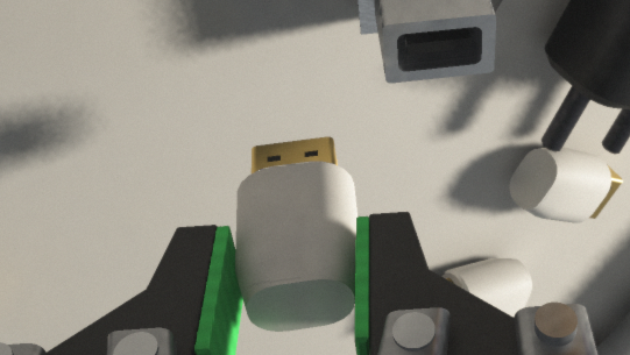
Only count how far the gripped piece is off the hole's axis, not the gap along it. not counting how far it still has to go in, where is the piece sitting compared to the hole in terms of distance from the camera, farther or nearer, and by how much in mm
farther, 10.3 mm
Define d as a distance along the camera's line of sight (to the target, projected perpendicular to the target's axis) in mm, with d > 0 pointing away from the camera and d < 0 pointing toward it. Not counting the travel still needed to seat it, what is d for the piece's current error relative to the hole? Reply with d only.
10.3
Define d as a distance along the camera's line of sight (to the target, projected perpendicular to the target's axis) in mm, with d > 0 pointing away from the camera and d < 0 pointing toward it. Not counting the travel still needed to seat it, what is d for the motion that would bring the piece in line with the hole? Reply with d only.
-10.3
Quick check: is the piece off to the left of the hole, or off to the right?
It's off to the left.
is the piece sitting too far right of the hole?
no
